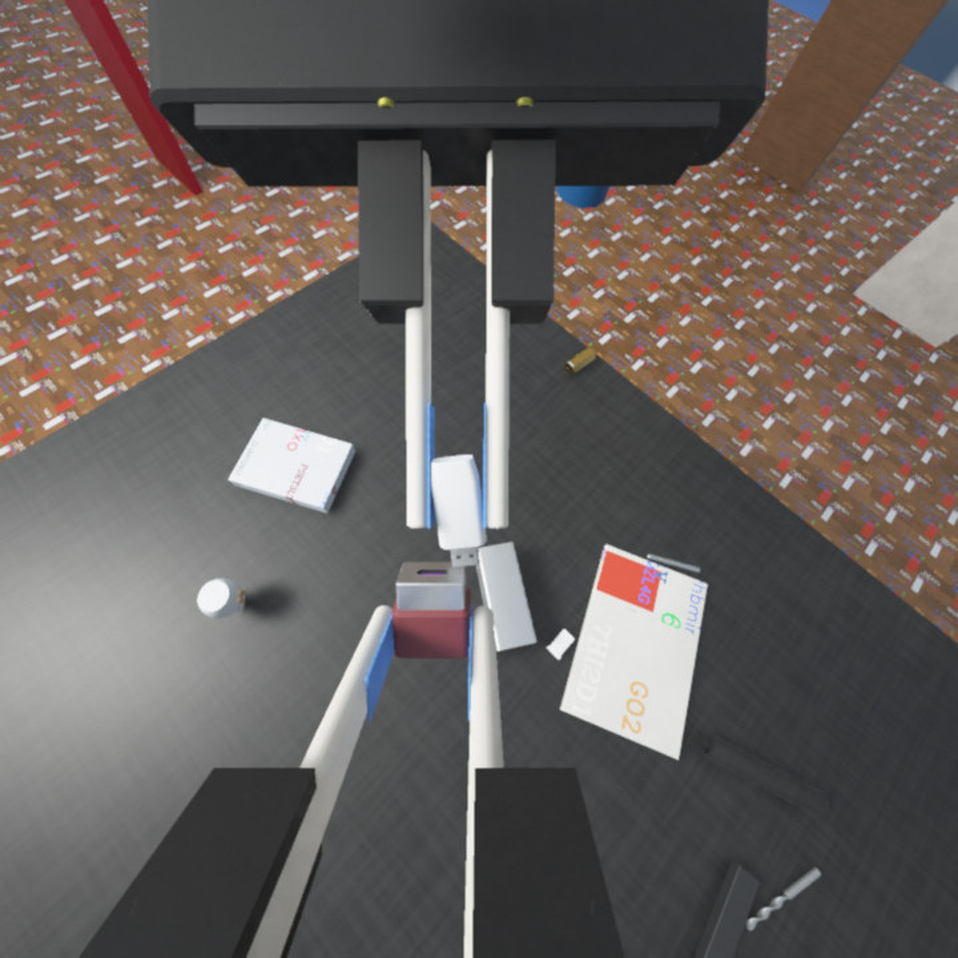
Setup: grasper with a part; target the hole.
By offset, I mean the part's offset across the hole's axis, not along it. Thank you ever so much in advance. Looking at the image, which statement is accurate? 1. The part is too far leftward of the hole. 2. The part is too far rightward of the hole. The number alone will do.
2
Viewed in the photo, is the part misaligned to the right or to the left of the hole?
Right
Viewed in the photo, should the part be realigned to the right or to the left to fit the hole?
Left
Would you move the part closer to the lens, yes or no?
Yes
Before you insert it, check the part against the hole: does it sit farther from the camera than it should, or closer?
Farther
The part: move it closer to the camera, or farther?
Closer
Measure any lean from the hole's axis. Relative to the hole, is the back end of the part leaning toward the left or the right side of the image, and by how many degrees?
Toward the left side, 6 degrees
